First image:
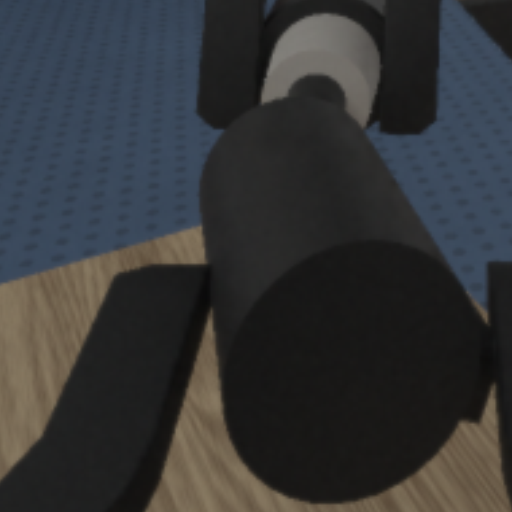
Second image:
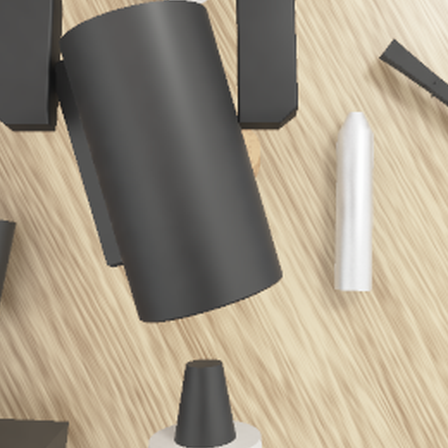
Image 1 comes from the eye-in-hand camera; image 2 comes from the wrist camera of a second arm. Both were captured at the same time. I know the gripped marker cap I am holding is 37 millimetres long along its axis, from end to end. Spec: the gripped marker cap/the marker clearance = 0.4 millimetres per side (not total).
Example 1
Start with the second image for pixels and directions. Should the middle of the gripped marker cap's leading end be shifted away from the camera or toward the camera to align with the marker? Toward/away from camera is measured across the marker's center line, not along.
toward
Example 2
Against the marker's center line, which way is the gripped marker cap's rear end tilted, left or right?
left
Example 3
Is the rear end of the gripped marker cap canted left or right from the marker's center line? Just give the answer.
left
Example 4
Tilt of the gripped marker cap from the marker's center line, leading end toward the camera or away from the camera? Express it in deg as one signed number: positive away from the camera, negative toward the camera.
2.2
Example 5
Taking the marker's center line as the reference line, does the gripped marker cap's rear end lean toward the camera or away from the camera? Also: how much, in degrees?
2.2° toward
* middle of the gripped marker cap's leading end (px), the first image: (289, 183)
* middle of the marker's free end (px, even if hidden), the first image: (307, 131)
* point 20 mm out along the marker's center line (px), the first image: (285, 212)
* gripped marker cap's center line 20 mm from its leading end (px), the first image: (319, 267)
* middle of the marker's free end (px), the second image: (204, 363)
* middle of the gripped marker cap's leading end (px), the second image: (212, 297)
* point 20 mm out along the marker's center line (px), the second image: (201, 205)
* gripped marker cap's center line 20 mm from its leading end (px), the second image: (170, 151)
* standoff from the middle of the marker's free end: 8.0 mm
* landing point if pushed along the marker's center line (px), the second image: (213, 358)
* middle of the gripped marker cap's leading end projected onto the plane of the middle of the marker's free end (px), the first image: (298, 153)
